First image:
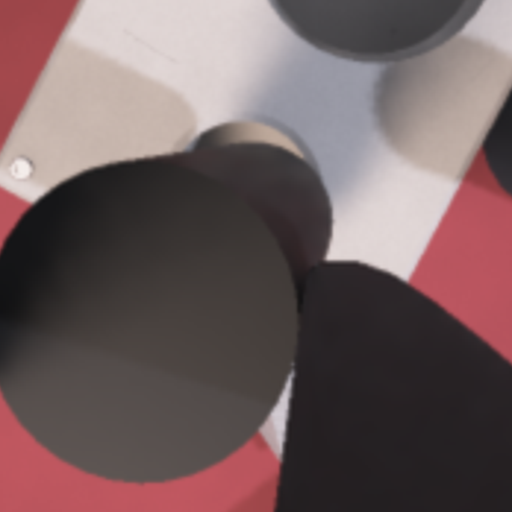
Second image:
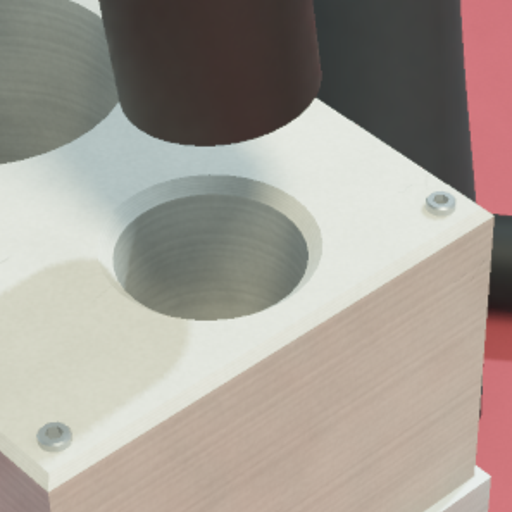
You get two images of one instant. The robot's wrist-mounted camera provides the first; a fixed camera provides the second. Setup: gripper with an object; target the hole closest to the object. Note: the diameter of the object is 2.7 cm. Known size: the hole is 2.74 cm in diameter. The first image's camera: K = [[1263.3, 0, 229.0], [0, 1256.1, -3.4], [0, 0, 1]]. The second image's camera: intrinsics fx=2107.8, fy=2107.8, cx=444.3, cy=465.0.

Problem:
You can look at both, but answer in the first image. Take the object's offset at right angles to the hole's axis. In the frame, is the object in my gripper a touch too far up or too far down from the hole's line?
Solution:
down
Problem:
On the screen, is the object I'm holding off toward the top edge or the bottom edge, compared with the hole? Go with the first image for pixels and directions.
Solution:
bottom
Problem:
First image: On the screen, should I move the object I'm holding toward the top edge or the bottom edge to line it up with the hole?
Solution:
top
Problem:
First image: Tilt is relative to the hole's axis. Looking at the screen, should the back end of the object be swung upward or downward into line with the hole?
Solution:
downward
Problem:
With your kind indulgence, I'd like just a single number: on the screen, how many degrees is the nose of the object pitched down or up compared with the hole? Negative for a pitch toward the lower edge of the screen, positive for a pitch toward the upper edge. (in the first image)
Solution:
-5.6°
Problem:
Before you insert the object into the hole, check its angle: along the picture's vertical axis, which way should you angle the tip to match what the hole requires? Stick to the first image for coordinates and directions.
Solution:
Up
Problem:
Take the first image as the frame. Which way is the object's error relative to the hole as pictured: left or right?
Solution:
Right
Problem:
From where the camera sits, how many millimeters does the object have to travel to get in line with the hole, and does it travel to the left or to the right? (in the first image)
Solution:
4.1 mm, to the left
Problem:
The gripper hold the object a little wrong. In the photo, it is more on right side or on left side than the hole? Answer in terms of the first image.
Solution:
Right side
